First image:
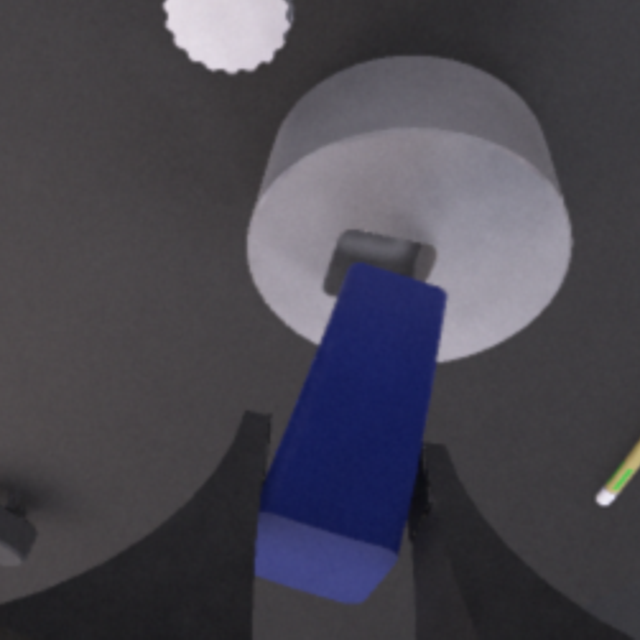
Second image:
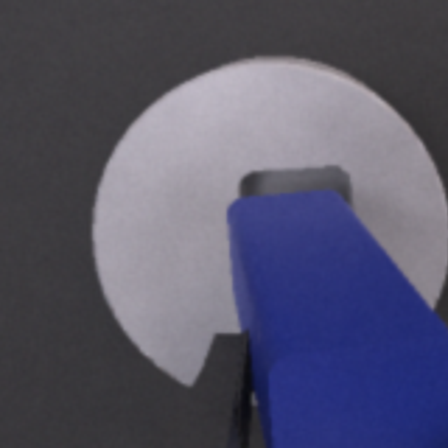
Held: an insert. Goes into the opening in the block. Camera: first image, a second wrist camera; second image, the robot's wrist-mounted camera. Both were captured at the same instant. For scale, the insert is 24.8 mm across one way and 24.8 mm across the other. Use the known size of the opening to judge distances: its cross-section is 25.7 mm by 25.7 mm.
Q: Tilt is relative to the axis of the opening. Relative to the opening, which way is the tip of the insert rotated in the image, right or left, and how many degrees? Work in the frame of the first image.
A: Right, 8 degrees
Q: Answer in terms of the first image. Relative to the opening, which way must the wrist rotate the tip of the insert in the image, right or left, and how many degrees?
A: Left, 8 degrees
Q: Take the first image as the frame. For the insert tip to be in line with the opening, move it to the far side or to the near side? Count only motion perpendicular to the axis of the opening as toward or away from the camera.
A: far side
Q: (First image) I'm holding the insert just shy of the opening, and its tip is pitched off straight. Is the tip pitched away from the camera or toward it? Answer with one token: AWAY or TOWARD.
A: AWAY
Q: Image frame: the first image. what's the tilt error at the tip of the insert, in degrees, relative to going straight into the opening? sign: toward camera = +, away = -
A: -6°
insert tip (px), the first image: (386, 310)
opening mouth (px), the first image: (379, 272)
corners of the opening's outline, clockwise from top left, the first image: (343, 227), (441, 247), (411, 313), (320, 294)
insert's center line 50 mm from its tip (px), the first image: (341, 464)
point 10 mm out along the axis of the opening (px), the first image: (377, 298)
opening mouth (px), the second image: (297, 224)
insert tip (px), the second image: (288, 249)
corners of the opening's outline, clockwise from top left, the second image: (237, 173), (349, 165), (355, 273), (246, 280)
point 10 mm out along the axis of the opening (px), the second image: (296, 235)
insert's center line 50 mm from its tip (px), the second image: (333, 351)
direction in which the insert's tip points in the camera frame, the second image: [-0.13, -0.15, 0.98]
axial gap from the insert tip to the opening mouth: 15 mm
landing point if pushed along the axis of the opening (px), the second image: (289, 231)
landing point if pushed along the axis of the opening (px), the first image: (388, 270)
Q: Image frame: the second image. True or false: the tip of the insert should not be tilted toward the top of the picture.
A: True
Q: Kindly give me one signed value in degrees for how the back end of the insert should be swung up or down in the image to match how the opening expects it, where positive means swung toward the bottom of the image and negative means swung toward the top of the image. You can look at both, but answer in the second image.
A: -3°
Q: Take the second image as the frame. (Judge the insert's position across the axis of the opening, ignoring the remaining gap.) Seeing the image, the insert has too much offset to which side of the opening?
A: The left
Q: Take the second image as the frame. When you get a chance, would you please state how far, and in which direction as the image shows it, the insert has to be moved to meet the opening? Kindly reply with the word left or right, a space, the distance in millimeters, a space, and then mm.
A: right 2 mm
